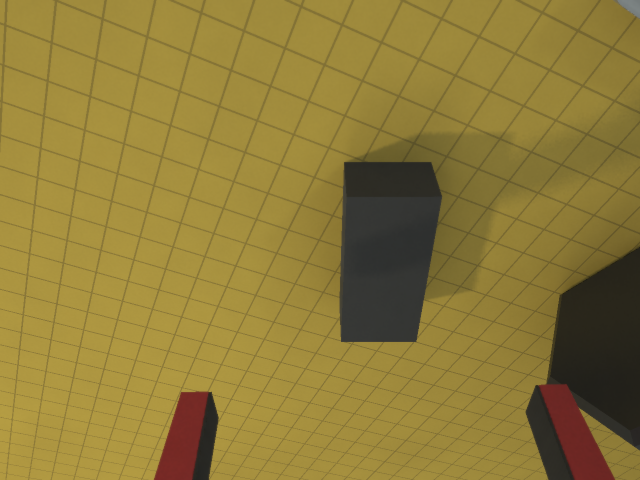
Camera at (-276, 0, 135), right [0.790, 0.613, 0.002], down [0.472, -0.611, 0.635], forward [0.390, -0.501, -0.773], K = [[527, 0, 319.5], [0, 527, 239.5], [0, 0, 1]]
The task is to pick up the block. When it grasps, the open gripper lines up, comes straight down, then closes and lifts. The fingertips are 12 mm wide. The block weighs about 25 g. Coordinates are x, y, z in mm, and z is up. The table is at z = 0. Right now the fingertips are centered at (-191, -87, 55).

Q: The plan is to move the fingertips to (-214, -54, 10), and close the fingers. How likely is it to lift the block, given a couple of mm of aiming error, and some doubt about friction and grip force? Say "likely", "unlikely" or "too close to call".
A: likely

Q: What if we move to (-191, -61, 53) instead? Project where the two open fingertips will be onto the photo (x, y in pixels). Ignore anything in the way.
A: (273, 347) and (617, 339)

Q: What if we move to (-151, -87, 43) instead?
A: (333, 416) and (601, 411)

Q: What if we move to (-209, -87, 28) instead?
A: (175, 300) and (460, 293)

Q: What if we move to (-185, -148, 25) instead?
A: (155, 413) and (377, 409)
